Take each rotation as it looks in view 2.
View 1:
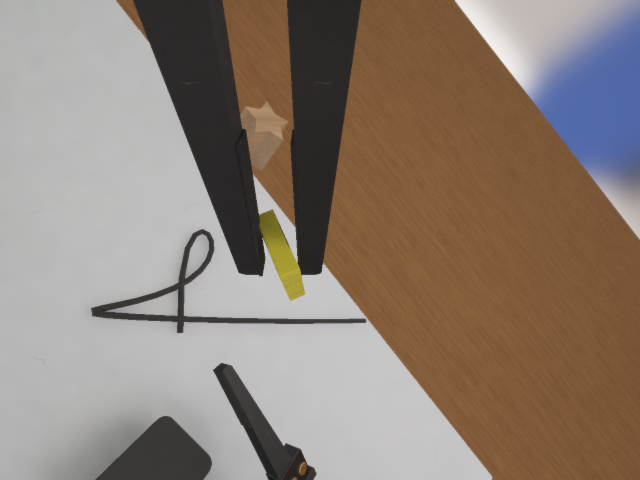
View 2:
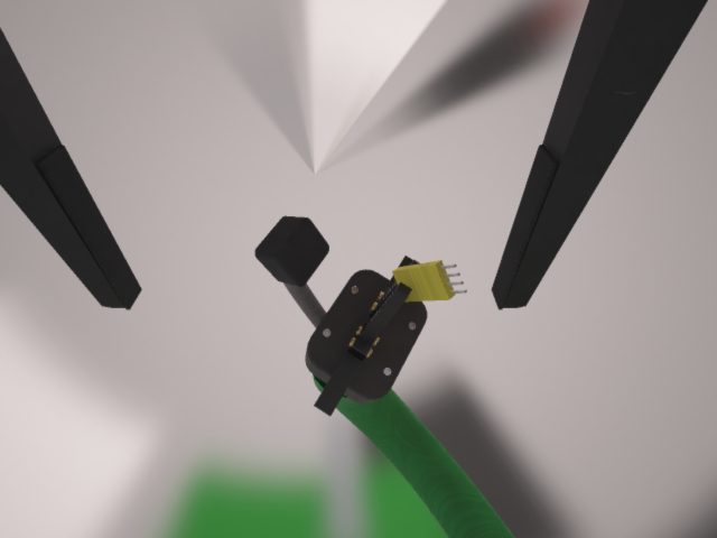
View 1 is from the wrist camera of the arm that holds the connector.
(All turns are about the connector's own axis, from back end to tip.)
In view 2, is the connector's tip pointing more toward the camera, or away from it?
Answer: Toward

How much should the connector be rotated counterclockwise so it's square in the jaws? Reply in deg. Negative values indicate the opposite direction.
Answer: +24
